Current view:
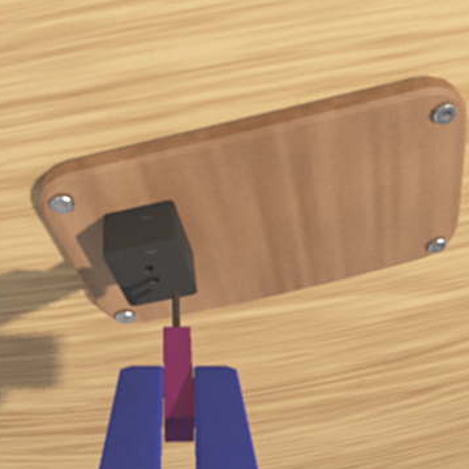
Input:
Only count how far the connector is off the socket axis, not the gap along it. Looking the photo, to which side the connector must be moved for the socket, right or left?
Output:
Left
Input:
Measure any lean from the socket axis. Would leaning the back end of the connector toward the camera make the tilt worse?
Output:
Yes
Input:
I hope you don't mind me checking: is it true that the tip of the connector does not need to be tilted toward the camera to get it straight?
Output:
No
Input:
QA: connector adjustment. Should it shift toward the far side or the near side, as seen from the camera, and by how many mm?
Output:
Far side, 1 mm
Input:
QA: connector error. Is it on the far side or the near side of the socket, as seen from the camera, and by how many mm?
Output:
Near side, 1 mm
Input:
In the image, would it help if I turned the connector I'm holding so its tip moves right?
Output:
No
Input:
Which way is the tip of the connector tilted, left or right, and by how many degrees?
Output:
Right, 2 degrees
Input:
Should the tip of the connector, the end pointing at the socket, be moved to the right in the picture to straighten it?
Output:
No
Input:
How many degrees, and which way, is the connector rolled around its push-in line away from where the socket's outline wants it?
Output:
15° clockwise.
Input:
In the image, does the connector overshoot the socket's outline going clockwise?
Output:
Yes.
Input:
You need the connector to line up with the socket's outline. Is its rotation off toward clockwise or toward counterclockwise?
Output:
It's off toward clockwise.
